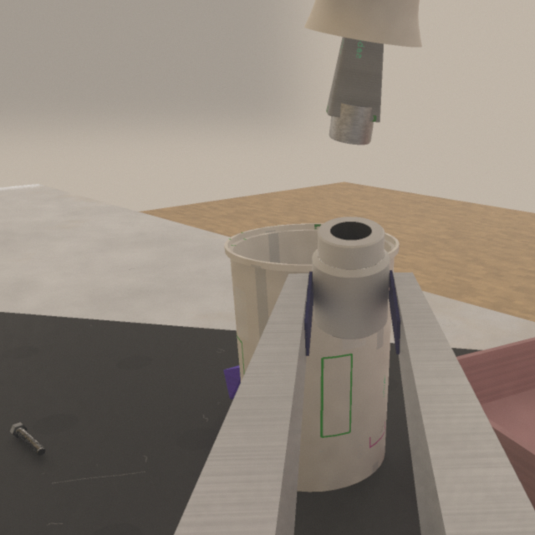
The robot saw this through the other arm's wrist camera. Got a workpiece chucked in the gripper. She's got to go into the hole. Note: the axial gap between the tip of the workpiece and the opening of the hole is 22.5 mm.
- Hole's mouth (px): (351, 230)
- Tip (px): (349, 139)
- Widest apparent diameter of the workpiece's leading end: 40 px
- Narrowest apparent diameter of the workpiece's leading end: 8 px
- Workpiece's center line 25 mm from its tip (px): (365, 19)
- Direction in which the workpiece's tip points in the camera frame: [-0.16, 0.90, 0.42]
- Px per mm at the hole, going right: 4.1
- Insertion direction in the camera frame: [-0.03, 0.84, 0.54]
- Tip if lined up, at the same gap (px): (351, 140)
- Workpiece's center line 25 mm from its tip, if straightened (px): (349, 20)
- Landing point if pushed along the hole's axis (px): (349, 230)

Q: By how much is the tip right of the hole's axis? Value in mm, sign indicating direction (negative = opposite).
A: -0.3

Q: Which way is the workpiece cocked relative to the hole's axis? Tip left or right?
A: Left

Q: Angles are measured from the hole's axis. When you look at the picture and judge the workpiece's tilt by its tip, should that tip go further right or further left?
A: The tip should go further right.

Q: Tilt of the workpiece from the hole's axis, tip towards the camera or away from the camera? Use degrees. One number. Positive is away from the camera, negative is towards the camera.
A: -7
